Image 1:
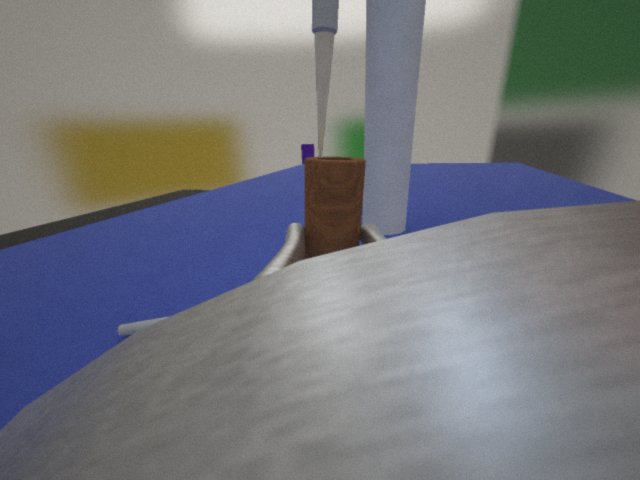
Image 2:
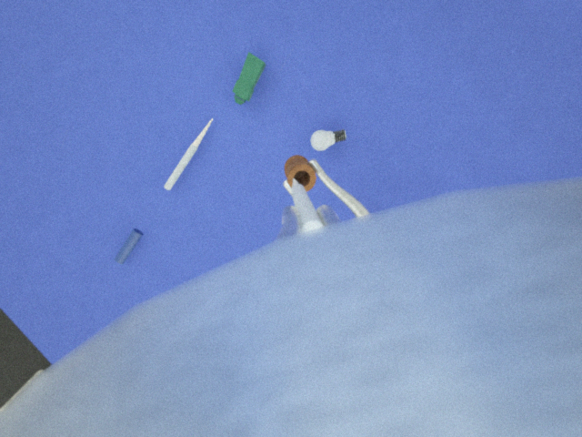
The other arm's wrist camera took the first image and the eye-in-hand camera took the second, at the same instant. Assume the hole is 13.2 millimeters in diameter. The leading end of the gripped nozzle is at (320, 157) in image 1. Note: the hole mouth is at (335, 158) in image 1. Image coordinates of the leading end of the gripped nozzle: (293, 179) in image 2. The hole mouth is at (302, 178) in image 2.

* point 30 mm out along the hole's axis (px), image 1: (338, 64)
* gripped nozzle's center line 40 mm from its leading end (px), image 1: (324, 31)
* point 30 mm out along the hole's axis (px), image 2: (305, 187)
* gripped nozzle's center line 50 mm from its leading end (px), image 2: (299, 194)
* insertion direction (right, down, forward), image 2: [-0.03, -0.35, 0.93]
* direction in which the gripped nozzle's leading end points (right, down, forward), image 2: [-0.05, -0.35, 0.94]
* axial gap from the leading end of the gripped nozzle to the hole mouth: 0.2 mm
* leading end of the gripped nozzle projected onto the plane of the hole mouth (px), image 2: (293, 179)
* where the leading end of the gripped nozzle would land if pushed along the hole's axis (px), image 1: (320, 157)
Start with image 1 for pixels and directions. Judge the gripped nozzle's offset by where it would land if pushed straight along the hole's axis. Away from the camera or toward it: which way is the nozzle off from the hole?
away
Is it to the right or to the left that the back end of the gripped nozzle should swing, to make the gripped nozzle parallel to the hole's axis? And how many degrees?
left, 1°
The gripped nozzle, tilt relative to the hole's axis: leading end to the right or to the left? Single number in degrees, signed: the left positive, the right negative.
+1
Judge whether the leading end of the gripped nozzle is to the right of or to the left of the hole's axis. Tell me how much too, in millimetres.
left, 5.7 mm
